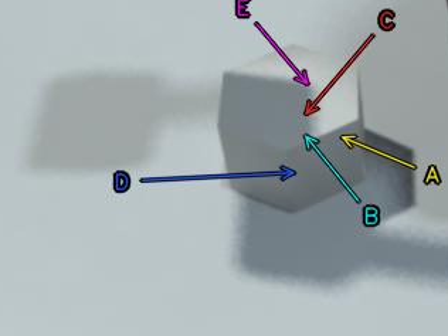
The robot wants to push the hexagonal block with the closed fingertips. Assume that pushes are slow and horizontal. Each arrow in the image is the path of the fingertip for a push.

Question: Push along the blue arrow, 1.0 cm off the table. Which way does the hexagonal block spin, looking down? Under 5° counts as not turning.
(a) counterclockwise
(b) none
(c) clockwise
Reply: a
